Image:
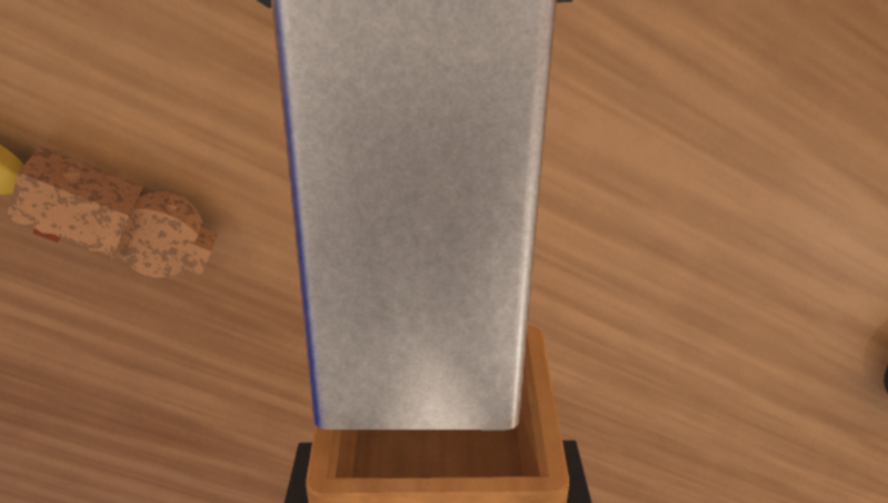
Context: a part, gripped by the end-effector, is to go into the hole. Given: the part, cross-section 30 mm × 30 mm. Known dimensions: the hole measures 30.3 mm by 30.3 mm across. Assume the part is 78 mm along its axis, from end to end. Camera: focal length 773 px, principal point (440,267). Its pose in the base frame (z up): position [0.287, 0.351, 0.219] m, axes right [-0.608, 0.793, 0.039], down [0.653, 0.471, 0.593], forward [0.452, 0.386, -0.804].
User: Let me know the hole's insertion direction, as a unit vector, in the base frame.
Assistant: [0.79, 0.61, 0.03]

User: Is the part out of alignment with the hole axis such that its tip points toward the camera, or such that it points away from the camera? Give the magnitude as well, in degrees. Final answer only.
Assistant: toward, 3°

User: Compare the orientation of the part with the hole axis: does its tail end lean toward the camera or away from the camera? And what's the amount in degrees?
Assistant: away, 3°

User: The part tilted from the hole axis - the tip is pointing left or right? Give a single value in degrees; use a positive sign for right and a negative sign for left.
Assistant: -1

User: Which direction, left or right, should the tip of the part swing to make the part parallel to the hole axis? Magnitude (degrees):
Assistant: right, 1°

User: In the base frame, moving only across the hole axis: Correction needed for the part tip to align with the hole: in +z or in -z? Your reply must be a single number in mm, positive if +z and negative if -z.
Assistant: 1.4

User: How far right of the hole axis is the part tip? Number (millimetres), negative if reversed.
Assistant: -3.0

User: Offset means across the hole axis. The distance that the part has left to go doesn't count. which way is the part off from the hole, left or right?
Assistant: left

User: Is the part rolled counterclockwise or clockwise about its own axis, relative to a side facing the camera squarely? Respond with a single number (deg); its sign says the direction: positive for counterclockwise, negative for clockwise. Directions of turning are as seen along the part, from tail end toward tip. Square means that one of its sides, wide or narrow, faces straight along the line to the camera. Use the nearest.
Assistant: -1

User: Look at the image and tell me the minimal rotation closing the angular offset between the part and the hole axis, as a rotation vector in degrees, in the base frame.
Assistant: [-2, 2, 1]

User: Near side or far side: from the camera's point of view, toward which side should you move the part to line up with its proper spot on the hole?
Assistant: Near side

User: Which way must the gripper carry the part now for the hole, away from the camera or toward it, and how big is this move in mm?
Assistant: Toward the camera, 1.3 mm.

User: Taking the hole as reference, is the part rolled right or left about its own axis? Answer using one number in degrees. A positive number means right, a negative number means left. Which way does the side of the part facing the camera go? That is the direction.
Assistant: 0

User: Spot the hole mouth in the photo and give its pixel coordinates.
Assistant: (437,398)

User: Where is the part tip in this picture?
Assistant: (417,362)

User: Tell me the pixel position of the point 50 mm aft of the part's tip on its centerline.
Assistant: (416,50)

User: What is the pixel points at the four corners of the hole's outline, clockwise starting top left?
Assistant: (352,338), (521,337), (540,470), (334,472)

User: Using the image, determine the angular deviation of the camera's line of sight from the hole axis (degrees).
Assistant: 45°

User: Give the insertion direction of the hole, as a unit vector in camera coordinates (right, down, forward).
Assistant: [0.00, 0.82, 0.57]

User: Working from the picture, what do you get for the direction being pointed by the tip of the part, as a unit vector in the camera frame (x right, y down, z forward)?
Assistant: [-0.01, 0.85, 0.53]

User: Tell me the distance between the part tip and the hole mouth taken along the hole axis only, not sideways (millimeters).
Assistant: 6.6 mm

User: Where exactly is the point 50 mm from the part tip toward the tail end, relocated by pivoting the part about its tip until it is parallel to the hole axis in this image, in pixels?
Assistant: (409,57)

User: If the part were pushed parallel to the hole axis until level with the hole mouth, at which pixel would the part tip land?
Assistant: (418,393)
